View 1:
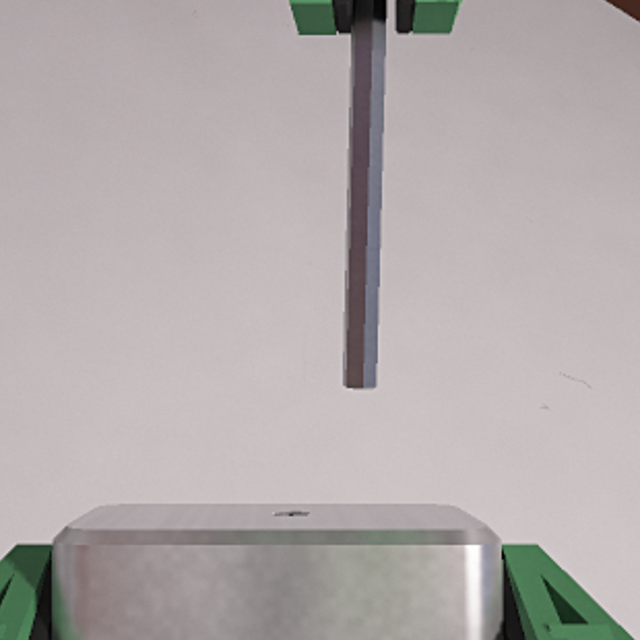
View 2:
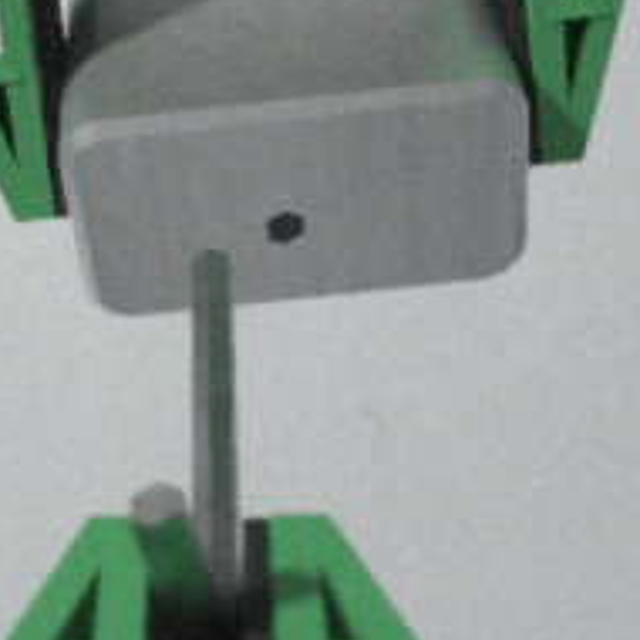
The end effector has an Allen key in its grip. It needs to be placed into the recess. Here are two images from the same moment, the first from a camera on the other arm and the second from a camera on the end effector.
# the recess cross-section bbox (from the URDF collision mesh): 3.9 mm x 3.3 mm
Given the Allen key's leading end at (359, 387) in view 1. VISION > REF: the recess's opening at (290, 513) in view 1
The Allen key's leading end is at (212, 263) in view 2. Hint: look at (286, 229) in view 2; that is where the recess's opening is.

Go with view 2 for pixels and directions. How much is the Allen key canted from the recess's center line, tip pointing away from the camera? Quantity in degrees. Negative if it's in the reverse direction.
6

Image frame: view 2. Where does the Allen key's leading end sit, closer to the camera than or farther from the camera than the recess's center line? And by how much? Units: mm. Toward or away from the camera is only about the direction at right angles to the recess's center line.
closer, 7.8 mm

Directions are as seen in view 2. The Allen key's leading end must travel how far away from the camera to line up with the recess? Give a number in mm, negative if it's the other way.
7.8

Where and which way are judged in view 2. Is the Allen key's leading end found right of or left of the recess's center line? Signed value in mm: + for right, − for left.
-6.5

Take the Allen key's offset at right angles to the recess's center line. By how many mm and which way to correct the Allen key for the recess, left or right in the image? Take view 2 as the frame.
6.5 mm right

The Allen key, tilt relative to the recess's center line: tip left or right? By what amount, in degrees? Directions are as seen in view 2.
right, 1°

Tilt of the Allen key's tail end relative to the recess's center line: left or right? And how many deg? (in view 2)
left, 1°

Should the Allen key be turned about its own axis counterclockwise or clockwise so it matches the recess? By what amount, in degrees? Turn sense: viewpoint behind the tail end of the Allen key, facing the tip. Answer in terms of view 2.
Can't tell exactly from this view: probably between 12° clockwise and 16° counterclockwise. A closer look or another angle would help.

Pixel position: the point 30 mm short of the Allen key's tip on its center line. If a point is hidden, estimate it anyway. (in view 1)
(367, 61)

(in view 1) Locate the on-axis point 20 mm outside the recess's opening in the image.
(290, 315)

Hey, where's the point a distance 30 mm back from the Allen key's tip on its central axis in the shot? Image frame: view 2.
(216, 535)

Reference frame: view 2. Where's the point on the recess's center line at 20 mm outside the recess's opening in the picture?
(305, 391)

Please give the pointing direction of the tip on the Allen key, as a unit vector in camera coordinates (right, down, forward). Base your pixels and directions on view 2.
[-0.01, -0.55, 0.84]

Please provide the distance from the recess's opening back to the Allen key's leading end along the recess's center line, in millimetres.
12.5 mm

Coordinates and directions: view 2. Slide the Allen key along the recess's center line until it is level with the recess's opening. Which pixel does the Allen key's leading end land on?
(206, 167)

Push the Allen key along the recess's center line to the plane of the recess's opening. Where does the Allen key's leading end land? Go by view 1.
(360, 523)

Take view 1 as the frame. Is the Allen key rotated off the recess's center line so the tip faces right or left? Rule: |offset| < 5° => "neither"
neither

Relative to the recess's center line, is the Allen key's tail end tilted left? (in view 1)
no
